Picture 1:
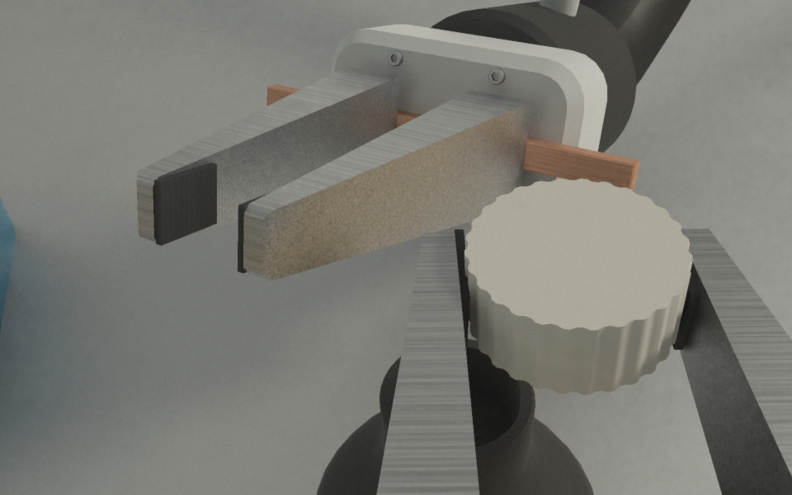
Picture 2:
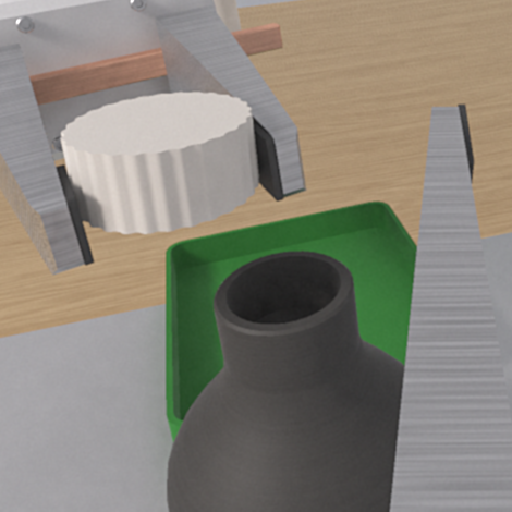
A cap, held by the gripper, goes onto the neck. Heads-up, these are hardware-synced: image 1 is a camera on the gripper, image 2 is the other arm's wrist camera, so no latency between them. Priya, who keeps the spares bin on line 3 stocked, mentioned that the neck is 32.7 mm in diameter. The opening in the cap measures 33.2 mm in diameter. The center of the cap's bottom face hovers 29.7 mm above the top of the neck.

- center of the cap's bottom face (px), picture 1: (570, 311)
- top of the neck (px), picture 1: (456, 394)
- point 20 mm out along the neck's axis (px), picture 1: (458, 330)
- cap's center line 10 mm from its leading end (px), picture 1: (573, 271)
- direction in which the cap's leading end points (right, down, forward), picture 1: [0.08, 0.74, 0.67]
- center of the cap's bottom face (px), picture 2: (170, 190)
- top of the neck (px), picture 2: (283, 287)
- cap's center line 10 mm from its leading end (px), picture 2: (163, 146)
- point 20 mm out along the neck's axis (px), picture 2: (272, 211)
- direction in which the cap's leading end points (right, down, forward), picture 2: [0.04, 0.94, 0.34]
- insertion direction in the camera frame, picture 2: [0.08, 0.93, 0.36]
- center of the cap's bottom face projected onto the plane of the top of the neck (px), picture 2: (194, 307)
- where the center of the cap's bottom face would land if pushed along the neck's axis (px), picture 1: (555, 411)

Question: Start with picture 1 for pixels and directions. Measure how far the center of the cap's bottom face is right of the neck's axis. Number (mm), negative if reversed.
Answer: 20

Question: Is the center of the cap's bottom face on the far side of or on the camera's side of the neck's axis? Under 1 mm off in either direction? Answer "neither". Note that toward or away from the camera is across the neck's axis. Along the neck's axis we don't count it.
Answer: camera's side

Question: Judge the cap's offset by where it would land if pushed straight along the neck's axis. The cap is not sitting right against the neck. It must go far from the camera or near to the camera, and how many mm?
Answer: Far from the camera, by 2 mm.
